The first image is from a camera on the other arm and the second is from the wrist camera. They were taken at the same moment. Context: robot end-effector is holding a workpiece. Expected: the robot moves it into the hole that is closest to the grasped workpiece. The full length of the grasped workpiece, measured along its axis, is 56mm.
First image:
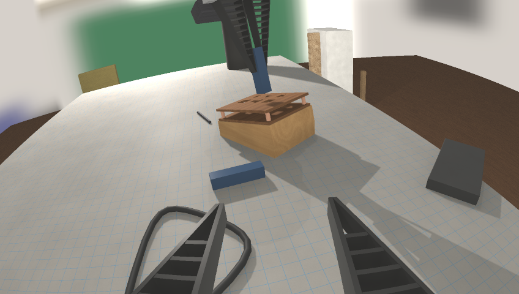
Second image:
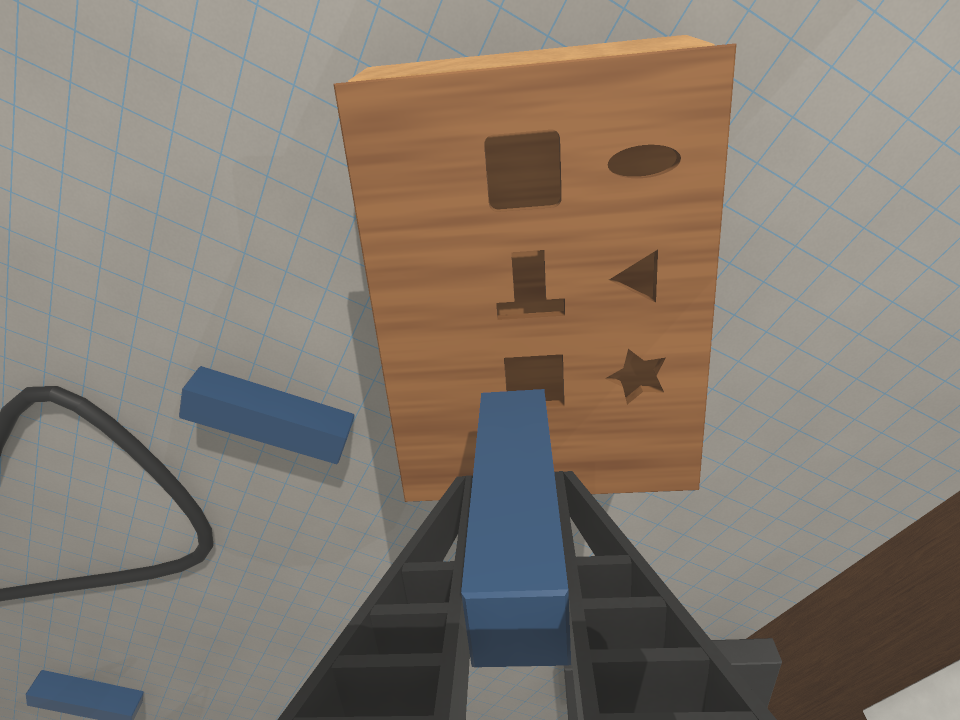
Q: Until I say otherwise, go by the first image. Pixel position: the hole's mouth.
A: (268, 101)

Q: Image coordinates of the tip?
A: (264, 92)

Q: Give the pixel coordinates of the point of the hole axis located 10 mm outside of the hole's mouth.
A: (266, 93)

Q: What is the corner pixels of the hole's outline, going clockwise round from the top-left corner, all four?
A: (260, 102), (268, 99), (275, 99), (268, 102)

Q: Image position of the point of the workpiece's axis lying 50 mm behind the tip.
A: (255, 53)

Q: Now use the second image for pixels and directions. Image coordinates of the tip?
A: (514, 417)

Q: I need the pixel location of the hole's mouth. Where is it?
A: (534, 382)

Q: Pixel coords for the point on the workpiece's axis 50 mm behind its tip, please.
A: (517, 595)

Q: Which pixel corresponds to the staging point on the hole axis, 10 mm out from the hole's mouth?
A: (536, 402)

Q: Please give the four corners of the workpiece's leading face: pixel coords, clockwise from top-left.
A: (484, 393), (541, 390), (544, 439), (488, 442)

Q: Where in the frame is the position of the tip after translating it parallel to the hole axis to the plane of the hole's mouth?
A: (514, 391)

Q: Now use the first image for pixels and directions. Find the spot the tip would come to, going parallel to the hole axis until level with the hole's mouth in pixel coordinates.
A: (266, 102)

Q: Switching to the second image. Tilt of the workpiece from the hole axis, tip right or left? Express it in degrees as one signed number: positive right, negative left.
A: 0.0

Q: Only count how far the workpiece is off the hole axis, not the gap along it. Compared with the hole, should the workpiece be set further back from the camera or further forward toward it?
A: Further forward

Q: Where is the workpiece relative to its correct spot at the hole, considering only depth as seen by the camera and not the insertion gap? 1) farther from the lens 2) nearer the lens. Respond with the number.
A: 1

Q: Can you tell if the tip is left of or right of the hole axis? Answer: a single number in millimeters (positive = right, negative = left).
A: -4.9

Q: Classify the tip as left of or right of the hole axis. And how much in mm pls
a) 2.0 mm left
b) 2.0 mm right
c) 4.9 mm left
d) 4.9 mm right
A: c
